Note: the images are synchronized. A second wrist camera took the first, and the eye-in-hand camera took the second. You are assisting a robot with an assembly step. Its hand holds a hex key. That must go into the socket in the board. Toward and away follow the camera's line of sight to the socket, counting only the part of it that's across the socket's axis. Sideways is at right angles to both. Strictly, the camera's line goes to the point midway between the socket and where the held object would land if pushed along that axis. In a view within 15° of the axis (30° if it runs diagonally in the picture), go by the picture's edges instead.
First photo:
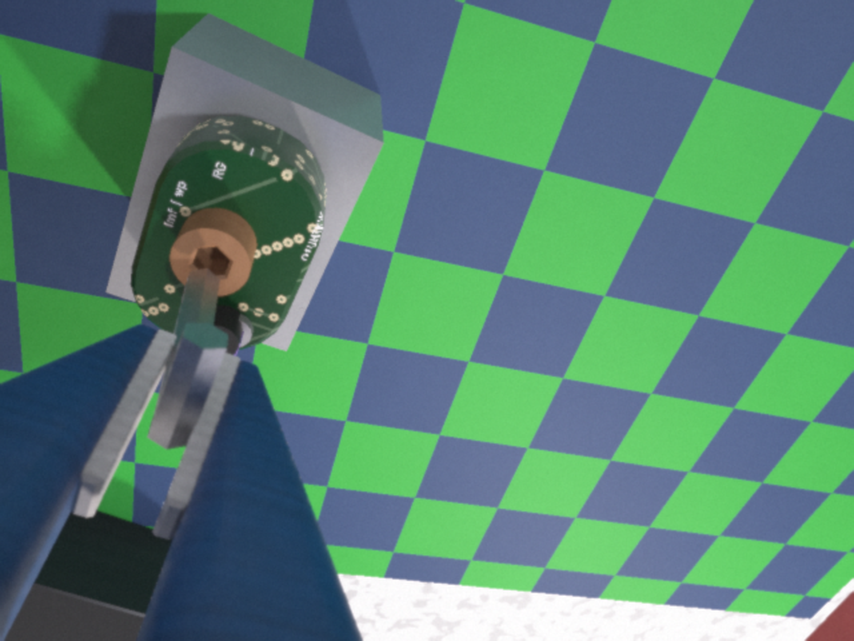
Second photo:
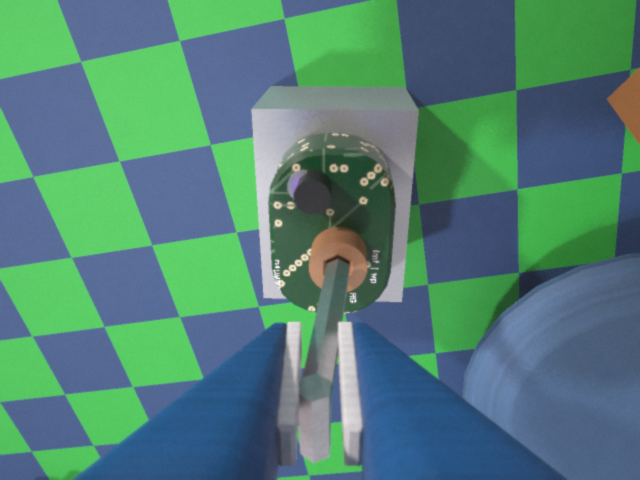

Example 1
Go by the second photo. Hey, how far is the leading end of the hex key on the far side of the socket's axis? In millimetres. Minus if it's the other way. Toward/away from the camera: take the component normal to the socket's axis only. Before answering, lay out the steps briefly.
The second photo: leading end at (338, 268), socket at (337, 268)
The first photo: leading end at (202, 281), socket at (210, 263)
Let g be the gap along the axis, d the offset away from the second photo's camera, and s the offset to the right in the second photo
s ≈ 0.1 mm
In the second photo it looks 0.0 mm out along the axis: 0.5 g + 0.86 d = 0.0
In the first photo it looks 2.9 mm out along the axis: 0.53 g - 0.85 d = 2.9
Solving: g = 2.8 mm, d = -1.6 mm
Answer: -1.6
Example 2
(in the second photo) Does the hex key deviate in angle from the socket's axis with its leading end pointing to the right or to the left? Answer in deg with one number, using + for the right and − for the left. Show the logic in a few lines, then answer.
Leading end at (338, 268)
30 mm back along its center line: (315, 394)
If it were straight, that would be at (333, 380)
The difference has a component of 17.4 px to the left
At about 7.31 px/mm, that's 17.4 / 7.31 = 2.4 mm
Its tail end leans asin(2.4 / 30) = 5° that way, so its leading end points to the right
Answer: +5
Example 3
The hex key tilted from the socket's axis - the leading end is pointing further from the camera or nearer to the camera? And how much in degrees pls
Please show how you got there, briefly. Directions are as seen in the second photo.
If it were straight, the hex key would be seen about 30° from end-on
It's seen about 36° from end-on
Its tail end leans 36 - 30 = 6° further from the camera, so its leading end points nearer to the camera
Answer: 6° nearer
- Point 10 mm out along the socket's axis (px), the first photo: (196, 299)
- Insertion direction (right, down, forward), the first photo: [-0.08, -0.57, 0.82]
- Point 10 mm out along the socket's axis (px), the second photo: (336, 296)
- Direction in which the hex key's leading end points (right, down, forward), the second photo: [0.14, -0.53, 0.84]
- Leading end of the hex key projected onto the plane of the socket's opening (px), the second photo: (338, 261)
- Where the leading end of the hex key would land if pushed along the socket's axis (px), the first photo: (206, 271)
